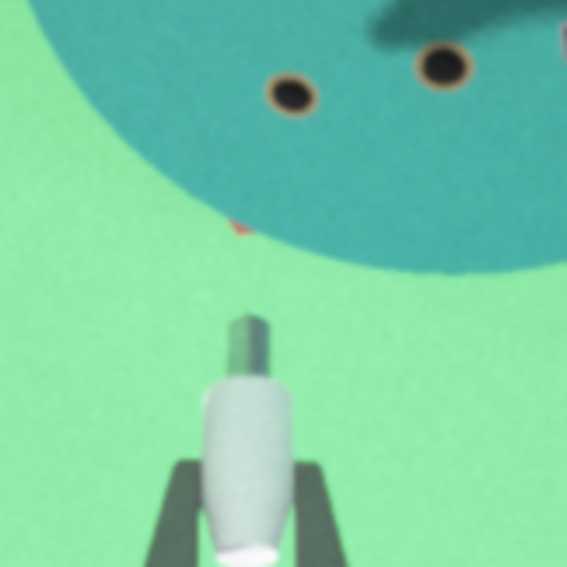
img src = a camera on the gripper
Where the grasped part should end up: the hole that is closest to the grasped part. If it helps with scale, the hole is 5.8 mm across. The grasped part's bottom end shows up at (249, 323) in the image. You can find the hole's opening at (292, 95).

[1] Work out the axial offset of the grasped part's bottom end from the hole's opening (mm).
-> 37.5

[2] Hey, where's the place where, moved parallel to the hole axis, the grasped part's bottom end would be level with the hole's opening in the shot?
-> (312, 94)

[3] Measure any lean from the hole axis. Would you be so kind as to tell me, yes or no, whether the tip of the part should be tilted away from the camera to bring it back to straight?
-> No

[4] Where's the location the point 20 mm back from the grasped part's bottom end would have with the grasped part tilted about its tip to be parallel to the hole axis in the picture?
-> (210, 466)

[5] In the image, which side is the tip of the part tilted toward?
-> Left

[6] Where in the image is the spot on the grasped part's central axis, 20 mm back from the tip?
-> (247, 467)

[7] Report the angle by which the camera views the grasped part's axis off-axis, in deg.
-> 54

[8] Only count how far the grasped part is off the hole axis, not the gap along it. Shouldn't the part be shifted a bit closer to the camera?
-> No

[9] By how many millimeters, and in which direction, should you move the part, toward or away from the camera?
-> 1.2 mm away from the camera
